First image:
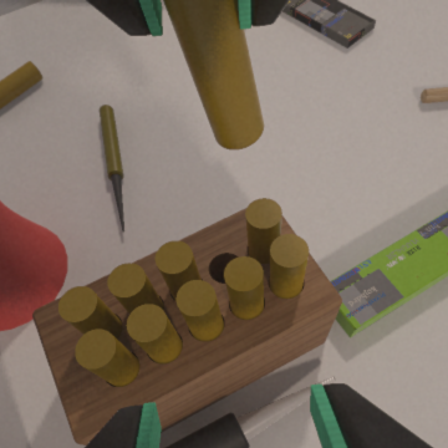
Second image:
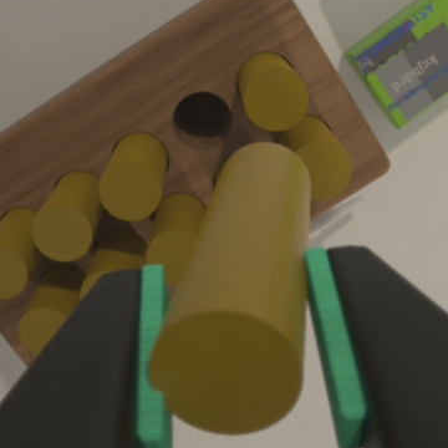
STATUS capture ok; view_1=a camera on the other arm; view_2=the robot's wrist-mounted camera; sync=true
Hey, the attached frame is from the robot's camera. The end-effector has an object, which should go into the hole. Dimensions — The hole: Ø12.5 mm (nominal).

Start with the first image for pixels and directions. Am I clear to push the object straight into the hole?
No. Swing the object's back end 9° right, pivoting on its leading end. Move the object 8.7 mm left and 2.3 mm toward the camera. Then push it straight in.
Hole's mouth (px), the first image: (225, 268)
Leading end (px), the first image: (239, 129)
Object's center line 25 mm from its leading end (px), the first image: (207, 21)
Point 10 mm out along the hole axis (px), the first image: (223, 253)
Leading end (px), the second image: (264, 185)
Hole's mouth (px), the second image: (202, 121)
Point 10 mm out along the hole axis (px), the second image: (202, 131)
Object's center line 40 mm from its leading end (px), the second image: (227, 363)
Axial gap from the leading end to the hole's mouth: 59.7 mm
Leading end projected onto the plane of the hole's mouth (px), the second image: (241, 102)
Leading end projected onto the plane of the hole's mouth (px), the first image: (249, 259)
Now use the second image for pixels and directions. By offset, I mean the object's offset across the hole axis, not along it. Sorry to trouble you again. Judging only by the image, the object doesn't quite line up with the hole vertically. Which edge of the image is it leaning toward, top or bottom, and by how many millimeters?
Top, 3.9 mm
